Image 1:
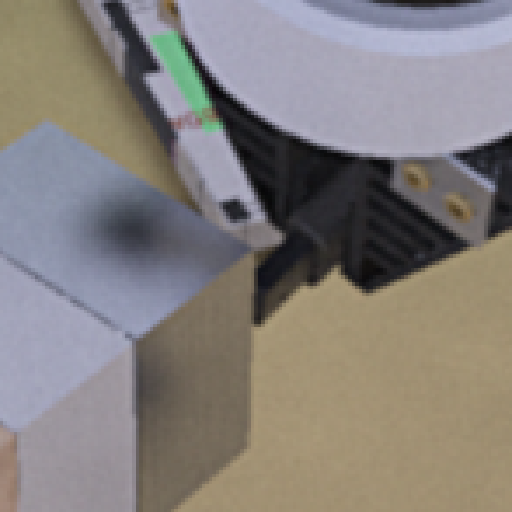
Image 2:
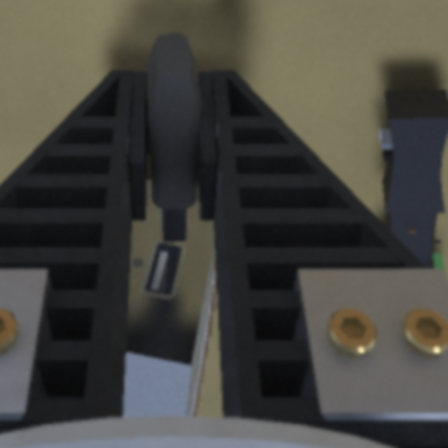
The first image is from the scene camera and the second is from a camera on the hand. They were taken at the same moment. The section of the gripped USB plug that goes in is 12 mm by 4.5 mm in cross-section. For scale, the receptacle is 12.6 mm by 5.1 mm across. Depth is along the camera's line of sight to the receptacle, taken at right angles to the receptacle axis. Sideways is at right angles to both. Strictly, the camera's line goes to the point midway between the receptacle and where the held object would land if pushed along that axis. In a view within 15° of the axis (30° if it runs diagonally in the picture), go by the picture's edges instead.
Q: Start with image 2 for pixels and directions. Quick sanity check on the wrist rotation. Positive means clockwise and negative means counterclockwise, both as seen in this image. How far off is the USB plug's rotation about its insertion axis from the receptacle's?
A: -14°
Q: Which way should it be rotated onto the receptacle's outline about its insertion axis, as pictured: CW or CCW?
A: CW
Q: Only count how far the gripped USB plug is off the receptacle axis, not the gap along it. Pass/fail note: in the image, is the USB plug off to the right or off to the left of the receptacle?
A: Off to the right
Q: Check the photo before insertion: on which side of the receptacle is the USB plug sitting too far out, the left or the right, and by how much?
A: The right, 1.0 mm
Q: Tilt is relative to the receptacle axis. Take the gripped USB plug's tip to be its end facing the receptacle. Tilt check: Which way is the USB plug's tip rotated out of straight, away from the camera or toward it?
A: The tip is rotated 8° away from the camera.
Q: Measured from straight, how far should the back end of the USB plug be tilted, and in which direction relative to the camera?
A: 8°, away from the camera
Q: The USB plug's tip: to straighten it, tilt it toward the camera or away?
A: Toward, by 8°.
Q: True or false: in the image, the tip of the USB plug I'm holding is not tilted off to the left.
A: True
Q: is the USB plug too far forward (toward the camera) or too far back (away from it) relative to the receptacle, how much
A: too far back, 4.5 mm
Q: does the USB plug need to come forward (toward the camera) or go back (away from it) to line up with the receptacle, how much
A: forward, 4.5 mm
